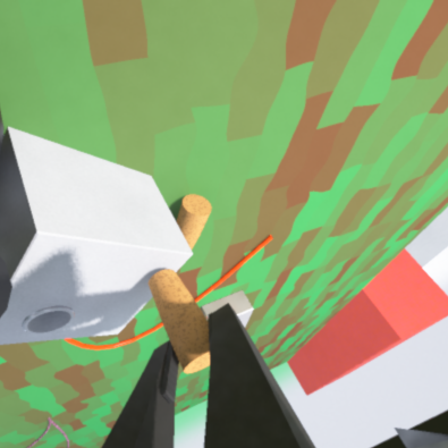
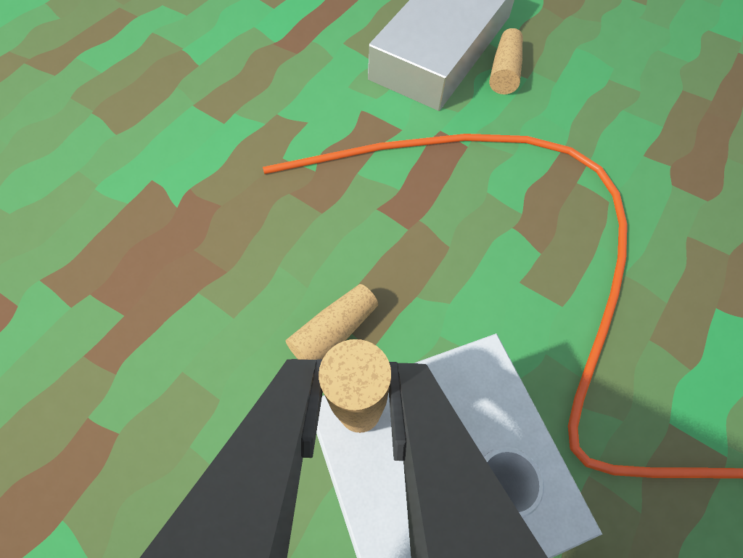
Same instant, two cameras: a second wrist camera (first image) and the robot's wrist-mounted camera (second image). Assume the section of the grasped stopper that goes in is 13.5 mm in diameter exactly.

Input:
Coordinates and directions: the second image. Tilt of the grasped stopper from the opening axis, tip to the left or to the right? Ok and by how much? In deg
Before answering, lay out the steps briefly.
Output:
Tip at (359, 411)
30 mm back along its center line: (355, 378)
If it were straight, that would be at (362, 374)
The difference has a component of 6.9 px to the left
At about 4.91 px/mm, that's 6.9 / 4.91 = 1.4 mm
Its tail end leans asin(1.4 / 30) = 3° that way, so its tip points to the right
Final answer: right, 3°

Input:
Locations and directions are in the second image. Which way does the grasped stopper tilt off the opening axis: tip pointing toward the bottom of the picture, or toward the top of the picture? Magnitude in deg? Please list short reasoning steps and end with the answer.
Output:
Tip at (359, 411)
30 mm back along its center line: (355, 378)
If it were straight, that would be at (362, 374)
The difference has a component of 3.7 px toward the bottom of the picture
At about 4.77 px/mm, that's 3.7 / 4.77 = 0.8 mm
Its tail end leans asin(0.8 / 30) = 2° that way, so its tip points toward the top of the picture
Final answer: up, 2°

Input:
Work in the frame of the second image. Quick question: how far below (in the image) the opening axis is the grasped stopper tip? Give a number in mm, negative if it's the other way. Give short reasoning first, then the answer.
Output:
Tip at (359, 411), opening at (510, 481)
Gap along the axis ≈ 1.8 mm
Pushed straight in, it lands at (359, 413)
Its miss has a component of 67.3 px toward the top of the picture
Scale that way ≈ 4.11 px/mm
Offset = 67.3 / 4.11 = 16.4 mm
Final answer: -16.4
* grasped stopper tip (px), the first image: (162, 278)
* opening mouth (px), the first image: (49, 322)
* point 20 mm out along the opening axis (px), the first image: (64, 376)
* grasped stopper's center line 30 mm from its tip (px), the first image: (199, 351)
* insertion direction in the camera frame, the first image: [-0.42, -0.79, 0.44]
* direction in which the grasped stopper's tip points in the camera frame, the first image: [-0.45, -0.76, 0.47]
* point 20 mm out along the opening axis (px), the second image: (536, 469)
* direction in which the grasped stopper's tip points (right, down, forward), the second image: [0.01, 0.45, 0.89]
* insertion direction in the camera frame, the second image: [-0.04, 0.47, 0.88]
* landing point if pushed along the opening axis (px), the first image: (160, 274)
